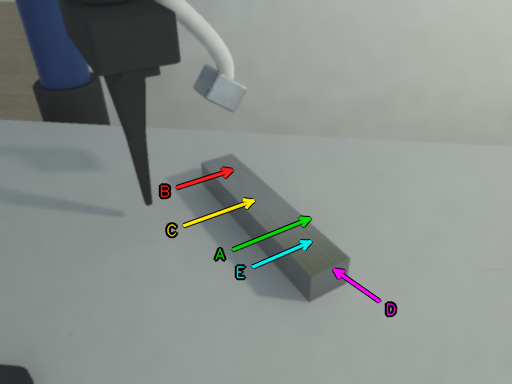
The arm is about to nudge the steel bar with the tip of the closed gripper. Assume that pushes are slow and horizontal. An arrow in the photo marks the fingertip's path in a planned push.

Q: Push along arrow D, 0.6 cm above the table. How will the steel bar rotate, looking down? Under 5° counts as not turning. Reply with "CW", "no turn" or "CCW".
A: no turn
